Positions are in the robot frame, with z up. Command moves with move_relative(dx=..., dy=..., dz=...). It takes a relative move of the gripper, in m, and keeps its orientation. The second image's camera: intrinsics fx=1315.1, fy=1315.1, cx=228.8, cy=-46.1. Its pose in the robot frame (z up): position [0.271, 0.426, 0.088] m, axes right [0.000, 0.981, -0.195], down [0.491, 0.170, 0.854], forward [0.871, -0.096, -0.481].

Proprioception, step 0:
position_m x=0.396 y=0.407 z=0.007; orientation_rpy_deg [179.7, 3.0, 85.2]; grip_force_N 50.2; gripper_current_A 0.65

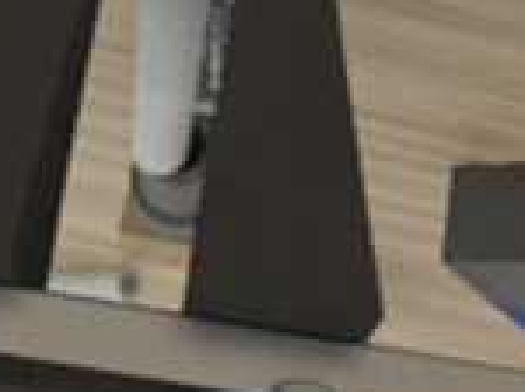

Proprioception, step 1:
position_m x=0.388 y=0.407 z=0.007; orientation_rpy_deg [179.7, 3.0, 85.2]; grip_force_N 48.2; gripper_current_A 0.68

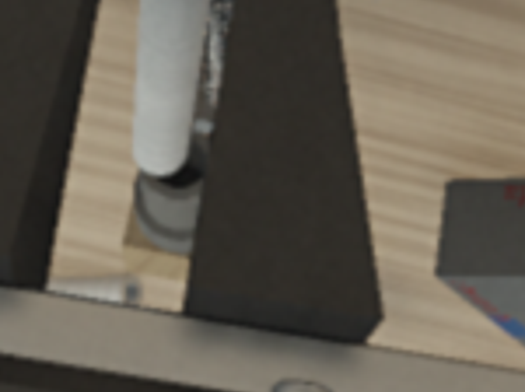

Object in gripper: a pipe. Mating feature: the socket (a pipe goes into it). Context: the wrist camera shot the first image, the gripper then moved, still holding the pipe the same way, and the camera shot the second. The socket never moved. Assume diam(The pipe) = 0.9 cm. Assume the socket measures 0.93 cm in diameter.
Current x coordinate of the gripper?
0.388 m
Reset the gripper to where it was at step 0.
move_relative(dx=0.008, dy=0.000, dz=0.000)
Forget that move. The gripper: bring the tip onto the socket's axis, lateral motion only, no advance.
move_relative(dx=0.000, dy=0.003, dz=-0.001)
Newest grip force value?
48.2 N
